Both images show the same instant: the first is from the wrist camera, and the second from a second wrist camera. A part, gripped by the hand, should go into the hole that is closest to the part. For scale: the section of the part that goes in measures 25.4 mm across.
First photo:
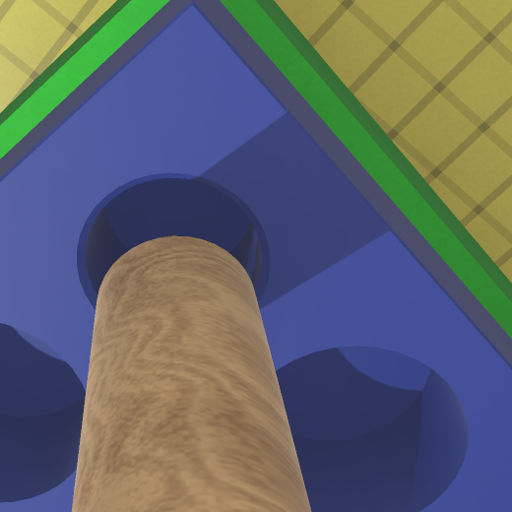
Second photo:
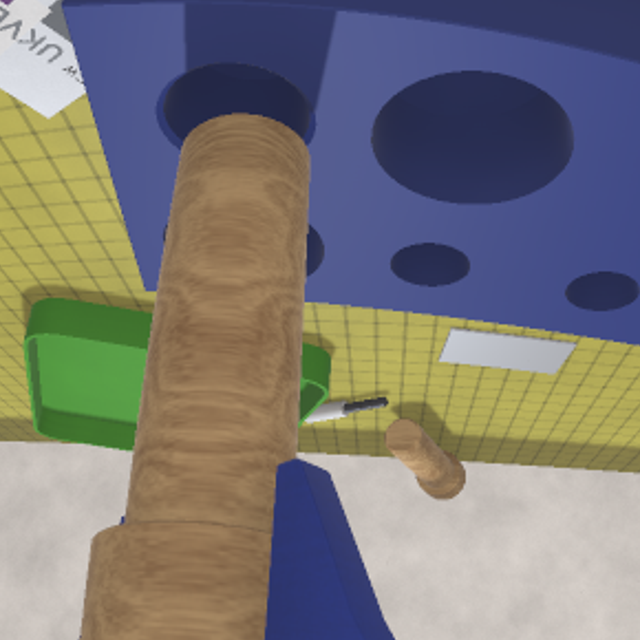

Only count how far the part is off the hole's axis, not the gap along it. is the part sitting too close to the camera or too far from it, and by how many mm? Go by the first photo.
too far from the camera, 3.0 mm
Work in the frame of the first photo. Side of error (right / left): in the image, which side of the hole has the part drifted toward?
Right
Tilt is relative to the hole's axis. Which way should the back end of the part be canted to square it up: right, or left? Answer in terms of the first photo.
It should be canted left.
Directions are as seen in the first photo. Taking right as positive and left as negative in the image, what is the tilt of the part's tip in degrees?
-4°
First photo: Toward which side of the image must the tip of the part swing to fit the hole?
Right
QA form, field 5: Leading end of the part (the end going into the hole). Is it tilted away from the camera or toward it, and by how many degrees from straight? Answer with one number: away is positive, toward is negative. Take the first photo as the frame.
2°
